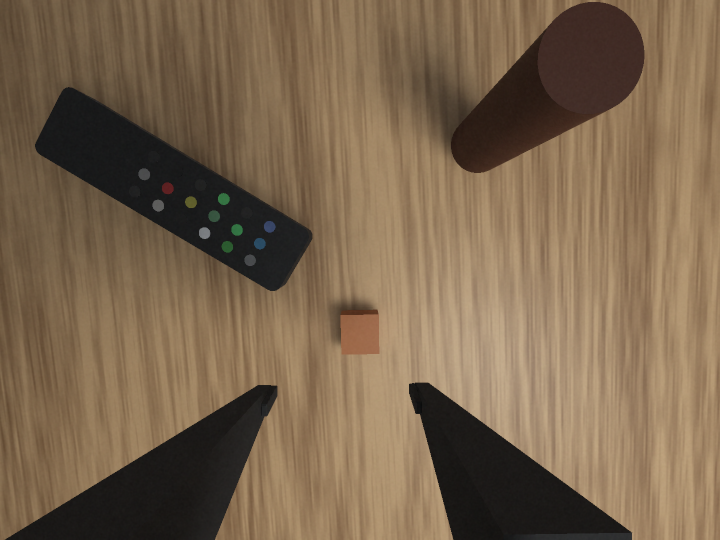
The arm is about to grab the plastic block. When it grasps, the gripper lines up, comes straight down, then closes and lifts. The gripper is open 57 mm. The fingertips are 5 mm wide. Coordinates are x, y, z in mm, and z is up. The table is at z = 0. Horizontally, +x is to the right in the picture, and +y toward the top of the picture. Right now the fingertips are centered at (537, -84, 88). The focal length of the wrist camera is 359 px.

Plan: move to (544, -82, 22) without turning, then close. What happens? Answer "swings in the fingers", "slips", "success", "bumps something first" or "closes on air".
closes on air
